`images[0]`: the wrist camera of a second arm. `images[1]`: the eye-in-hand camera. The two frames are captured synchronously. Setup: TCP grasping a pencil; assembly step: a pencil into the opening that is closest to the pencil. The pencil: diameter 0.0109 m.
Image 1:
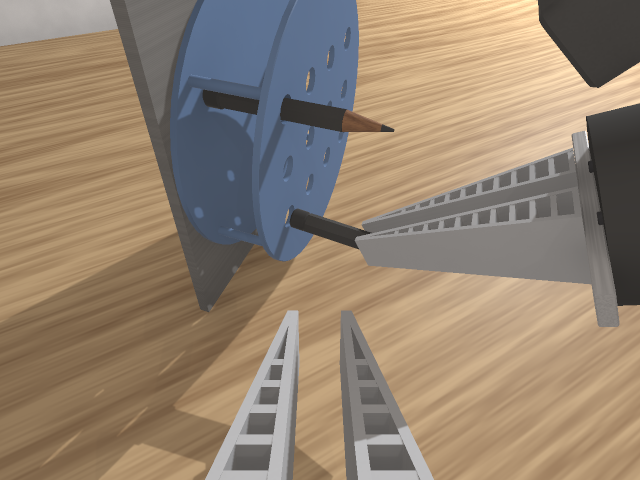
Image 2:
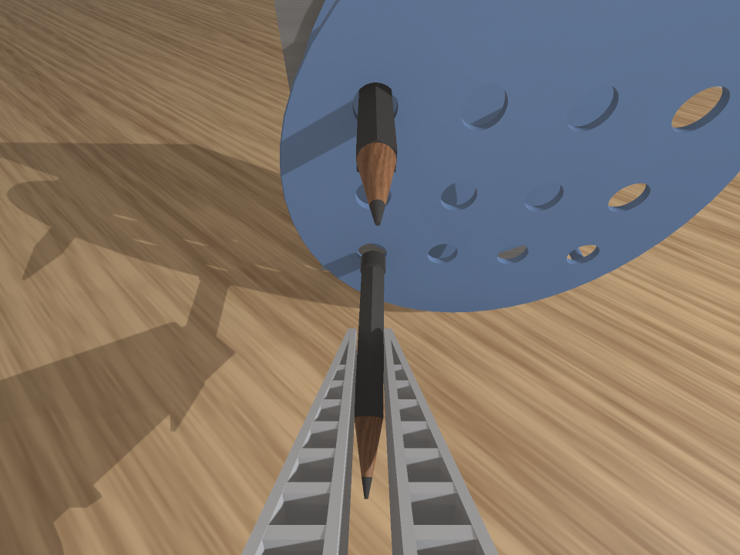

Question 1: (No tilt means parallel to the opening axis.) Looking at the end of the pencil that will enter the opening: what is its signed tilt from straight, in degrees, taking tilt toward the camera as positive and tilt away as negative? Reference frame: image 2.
4°
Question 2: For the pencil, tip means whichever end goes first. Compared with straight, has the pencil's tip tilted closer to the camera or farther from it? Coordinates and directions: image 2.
Closer to the camera.
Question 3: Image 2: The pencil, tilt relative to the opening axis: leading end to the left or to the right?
Right
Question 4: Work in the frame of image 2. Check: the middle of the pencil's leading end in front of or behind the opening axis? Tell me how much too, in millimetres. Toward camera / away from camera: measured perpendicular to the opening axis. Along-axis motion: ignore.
Behind, 0.5 mm
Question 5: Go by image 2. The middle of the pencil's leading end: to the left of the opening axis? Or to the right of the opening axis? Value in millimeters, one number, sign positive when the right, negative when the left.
0.5
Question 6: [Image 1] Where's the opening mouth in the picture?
(289, 216)
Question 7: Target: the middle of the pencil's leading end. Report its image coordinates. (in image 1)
(292, 217)
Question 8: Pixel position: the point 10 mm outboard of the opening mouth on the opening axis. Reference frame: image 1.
(306, 220)
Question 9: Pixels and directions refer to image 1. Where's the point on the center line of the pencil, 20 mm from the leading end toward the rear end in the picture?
(326, 228)
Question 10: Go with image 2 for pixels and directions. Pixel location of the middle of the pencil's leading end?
(373, 256)
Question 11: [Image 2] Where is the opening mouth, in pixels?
(372, 253)
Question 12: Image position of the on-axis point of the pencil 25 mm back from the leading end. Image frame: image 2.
(371, 306)
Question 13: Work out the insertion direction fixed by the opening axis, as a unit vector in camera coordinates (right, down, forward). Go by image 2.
[0.00, -0.79, 0.61]
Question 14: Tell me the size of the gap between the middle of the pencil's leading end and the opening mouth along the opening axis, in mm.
1.5 mm
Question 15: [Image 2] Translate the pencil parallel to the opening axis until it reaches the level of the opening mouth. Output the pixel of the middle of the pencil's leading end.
(373, 254)
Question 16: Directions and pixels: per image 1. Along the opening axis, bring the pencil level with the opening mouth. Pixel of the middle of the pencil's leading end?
(290, 216)
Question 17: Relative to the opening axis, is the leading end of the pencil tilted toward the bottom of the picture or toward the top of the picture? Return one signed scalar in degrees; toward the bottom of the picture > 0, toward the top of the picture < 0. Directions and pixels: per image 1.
-4
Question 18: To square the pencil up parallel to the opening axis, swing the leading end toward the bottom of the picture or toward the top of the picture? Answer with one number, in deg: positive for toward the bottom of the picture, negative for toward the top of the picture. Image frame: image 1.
4
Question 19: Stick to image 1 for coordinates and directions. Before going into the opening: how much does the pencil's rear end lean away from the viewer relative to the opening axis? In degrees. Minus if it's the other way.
1
